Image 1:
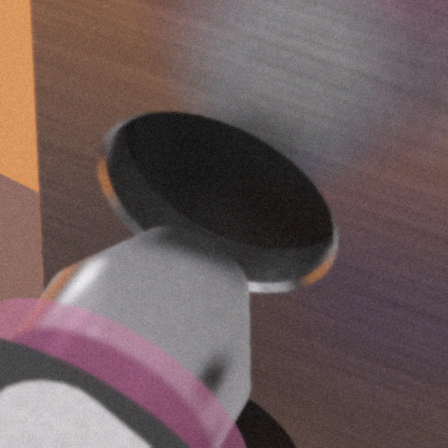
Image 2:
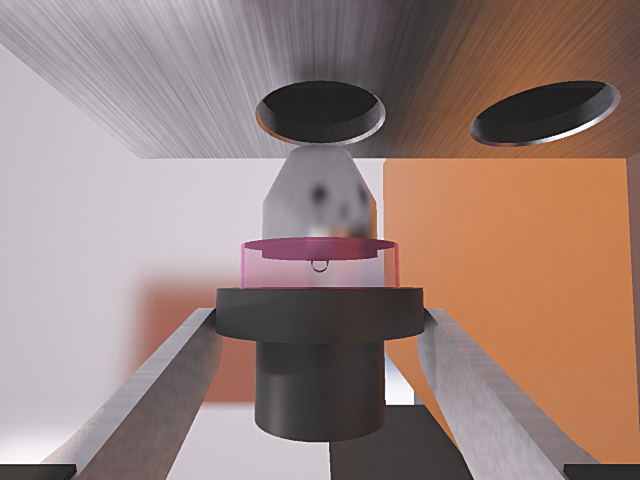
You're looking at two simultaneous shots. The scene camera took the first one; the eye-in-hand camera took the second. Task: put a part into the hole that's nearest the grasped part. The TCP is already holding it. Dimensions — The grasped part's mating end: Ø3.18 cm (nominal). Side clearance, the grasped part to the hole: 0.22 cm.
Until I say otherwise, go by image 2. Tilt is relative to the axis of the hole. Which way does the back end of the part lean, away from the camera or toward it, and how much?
Away from the camera, 4 degrees.
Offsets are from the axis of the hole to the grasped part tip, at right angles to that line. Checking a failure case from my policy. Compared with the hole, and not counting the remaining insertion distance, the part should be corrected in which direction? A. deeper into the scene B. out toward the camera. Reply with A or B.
A
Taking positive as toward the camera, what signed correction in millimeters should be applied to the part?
-2 mm
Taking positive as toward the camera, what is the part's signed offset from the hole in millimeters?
+2 mm
